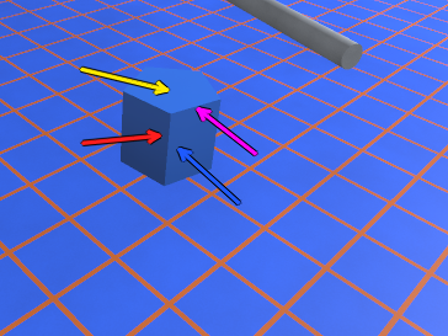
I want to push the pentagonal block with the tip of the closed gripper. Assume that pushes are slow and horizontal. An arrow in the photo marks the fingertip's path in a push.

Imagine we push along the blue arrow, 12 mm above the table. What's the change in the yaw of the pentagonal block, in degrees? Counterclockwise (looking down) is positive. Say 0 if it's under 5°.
0
